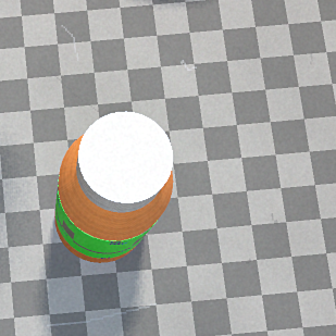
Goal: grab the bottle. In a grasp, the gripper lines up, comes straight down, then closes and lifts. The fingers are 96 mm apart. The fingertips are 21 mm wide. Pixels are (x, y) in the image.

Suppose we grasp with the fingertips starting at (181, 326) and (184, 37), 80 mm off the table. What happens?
It slips out as the fingers close.
